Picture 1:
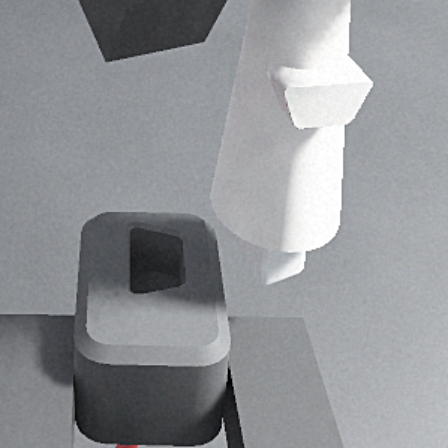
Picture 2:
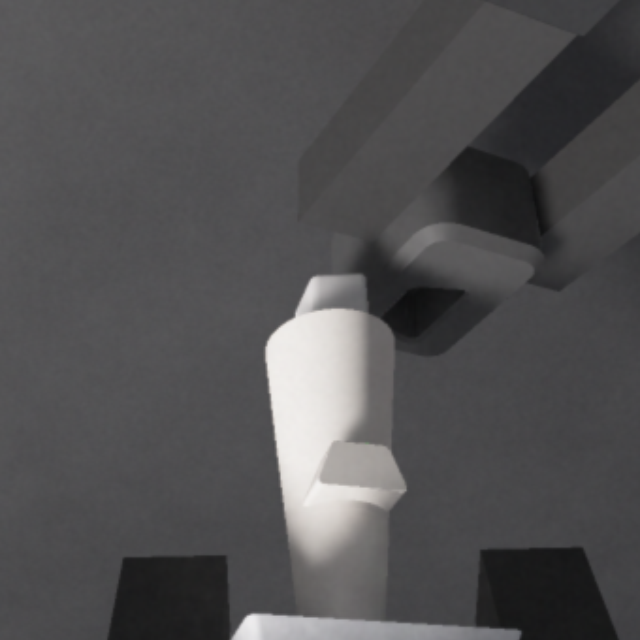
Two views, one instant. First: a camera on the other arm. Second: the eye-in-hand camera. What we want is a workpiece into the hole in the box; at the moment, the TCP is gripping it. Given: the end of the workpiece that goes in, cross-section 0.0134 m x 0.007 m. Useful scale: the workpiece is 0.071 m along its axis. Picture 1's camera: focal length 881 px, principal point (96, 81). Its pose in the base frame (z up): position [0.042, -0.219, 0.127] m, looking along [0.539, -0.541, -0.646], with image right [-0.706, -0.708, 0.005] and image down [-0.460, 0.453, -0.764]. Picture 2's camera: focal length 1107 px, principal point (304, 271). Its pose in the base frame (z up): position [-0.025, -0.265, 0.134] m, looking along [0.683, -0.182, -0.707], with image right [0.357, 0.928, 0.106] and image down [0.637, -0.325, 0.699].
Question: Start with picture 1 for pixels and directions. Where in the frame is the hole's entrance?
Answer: (157, 256)
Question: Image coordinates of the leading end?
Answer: (267, 252)
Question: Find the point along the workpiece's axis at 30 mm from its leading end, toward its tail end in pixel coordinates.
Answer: (293, 56)
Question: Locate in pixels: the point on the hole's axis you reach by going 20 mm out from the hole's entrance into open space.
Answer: (163, 134)
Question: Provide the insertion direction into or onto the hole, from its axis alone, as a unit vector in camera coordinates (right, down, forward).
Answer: [0.00, 0.88, 0.48]
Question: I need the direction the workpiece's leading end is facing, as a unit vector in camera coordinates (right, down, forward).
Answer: [-0.01, 0.87, 0.49]
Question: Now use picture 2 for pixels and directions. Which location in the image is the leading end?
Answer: (327, 297)
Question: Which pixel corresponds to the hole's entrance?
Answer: (418, 313)
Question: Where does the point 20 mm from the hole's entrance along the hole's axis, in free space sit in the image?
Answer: (431, 442)
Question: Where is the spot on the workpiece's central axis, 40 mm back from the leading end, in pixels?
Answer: (340, 591)
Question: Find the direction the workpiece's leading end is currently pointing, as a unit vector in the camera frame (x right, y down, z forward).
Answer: [-0.02, -0.82, 0.58]
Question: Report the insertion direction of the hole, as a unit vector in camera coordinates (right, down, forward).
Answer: [-0.03, -0.82, 0.57]
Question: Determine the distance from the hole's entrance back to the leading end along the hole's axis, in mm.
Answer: 2.1 mm
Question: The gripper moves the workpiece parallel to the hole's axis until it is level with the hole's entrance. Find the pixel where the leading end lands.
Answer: (327, 285)
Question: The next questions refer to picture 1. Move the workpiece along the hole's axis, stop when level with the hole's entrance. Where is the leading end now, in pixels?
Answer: (266, 264)
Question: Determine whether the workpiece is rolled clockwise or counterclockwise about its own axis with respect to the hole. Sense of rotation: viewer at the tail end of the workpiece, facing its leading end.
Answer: counterclockwise
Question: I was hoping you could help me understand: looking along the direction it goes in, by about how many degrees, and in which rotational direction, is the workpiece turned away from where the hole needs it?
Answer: 11.6° counterclockwise
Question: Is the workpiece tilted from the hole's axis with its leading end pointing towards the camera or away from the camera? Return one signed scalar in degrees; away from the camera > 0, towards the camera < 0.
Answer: 0.2
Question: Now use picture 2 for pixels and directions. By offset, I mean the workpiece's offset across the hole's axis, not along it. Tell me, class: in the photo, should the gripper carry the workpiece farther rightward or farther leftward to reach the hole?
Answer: It should carry it farther rightward.
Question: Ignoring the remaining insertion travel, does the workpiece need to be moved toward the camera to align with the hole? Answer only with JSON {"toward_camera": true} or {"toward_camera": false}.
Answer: {"toward_camera": false}
